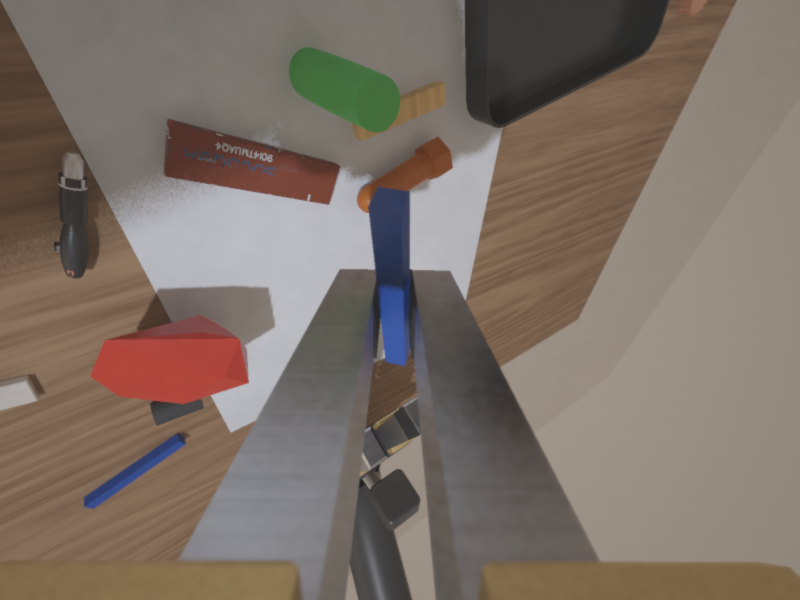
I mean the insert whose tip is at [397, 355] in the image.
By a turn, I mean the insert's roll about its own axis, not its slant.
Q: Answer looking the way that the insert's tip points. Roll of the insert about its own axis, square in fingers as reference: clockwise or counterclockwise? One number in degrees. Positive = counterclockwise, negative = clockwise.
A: -15

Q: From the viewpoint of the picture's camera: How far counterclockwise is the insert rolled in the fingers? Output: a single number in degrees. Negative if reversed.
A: -15

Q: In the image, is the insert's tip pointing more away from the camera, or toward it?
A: away

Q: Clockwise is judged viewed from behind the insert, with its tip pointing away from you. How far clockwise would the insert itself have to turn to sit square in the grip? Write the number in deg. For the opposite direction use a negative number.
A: -15
